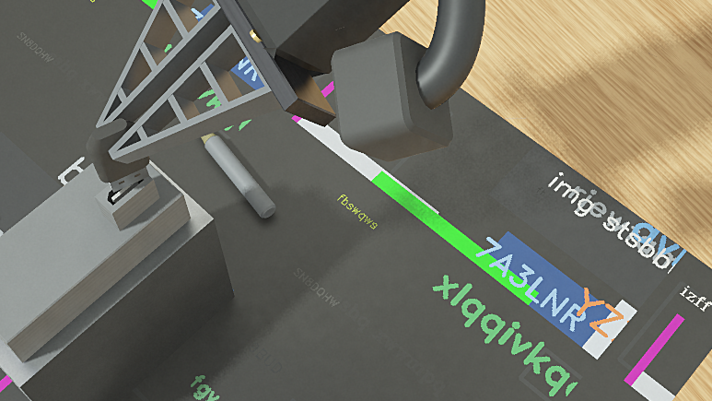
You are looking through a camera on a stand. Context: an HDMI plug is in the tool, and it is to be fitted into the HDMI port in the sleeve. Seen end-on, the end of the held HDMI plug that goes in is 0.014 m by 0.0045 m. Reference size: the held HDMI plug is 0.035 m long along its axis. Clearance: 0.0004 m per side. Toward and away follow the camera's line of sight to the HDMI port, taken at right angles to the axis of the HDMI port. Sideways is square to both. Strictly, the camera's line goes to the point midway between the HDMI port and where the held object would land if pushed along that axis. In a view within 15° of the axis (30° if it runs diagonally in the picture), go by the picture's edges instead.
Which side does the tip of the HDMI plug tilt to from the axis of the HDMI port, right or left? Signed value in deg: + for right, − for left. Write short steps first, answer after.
Tip at x=129, y=179
30 mm back along its center line: x=112, y=136
If it were straight, that would be at x=112, y=136
The difference has a component of 0.0 px right
At about 3.01 px/mm, that's 0.0 / 3.01 = 0.0 mm
Its top leans asin(0.0 / 30) = 0° that way
Final answer: 0
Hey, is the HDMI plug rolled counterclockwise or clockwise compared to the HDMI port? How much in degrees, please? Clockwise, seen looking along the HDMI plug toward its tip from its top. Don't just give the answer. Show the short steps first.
Across its tip, its midline runs from x=111, y=188 to x=147, y=171
Matched to the HDMI port, that would run from x=114, y=192 to x=144, y=167
So it's rolled about 17° clockwise
Final answer: 17° clockwise
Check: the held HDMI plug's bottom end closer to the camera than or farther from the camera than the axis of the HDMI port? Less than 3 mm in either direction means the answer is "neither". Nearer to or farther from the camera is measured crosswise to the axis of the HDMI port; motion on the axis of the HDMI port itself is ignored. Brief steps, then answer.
Tip at x=129, y=179, HDMI port at x=124, y=188
Gap along the axis ≈ 1.5 mm
Pushed straight in, it lands at x=130, y=181
Its miss has a component of 3.6 px farther from the camera
Scale that way ≈ 2.36 px/mm
Offset = 3.6 / 2.36 = 1.5 mm
Final answer: neither
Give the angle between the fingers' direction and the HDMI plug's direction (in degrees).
56
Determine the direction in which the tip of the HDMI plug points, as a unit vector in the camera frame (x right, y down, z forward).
[0.00, 0.51, 0.86]
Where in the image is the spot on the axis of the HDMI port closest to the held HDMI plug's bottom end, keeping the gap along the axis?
x=123, y=186
